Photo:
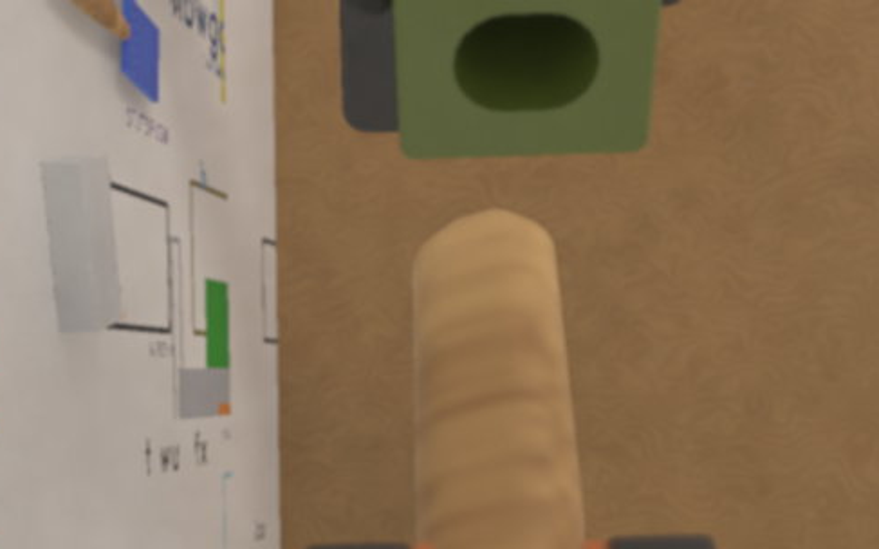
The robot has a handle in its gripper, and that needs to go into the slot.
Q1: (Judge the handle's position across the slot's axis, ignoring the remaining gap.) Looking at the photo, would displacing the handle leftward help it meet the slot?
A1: No
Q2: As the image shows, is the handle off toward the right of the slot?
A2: No
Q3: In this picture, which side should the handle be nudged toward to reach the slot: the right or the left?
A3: It should be nudged toward the right.
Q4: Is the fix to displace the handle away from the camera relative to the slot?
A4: No
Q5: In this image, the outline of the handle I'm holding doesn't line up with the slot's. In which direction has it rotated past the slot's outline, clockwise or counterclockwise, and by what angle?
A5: Counterclockwise, 17.8°.
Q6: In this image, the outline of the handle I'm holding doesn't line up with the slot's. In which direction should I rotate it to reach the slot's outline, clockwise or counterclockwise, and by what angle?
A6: Clockwise, 17.8°.
